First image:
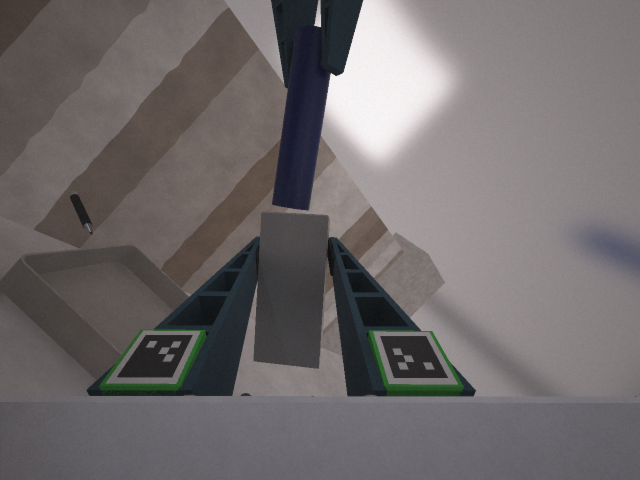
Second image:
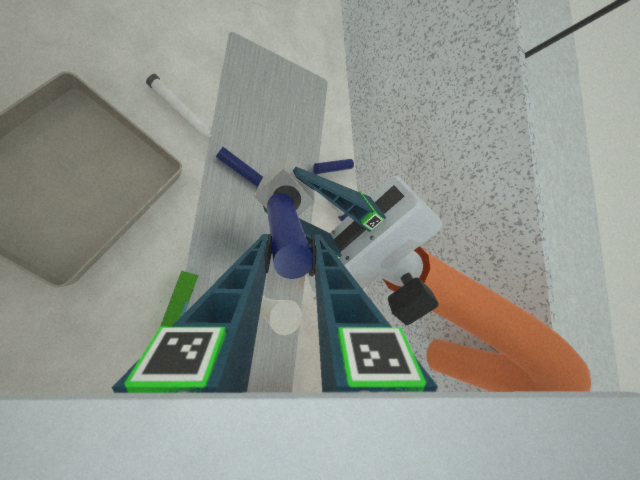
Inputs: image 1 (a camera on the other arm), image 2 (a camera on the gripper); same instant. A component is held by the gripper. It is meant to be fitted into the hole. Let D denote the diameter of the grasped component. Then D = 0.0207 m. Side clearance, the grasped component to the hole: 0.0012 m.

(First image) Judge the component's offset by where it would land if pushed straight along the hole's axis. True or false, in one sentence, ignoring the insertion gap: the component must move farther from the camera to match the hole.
False, it must not move farther from the camera.
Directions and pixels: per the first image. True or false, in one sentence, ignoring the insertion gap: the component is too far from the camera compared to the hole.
True, it is too far from the camera.
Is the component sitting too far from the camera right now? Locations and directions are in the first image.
Yes
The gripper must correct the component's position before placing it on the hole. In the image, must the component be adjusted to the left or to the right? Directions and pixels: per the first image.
To the right
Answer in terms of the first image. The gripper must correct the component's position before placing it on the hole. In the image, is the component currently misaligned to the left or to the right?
To the left
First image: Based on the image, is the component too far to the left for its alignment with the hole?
Yes
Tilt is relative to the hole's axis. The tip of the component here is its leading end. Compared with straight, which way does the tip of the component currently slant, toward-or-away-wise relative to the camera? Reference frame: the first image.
Away from the camera
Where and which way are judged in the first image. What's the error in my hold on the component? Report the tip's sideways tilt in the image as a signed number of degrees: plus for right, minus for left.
-5.3°
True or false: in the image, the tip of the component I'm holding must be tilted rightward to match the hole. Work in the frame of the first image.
True
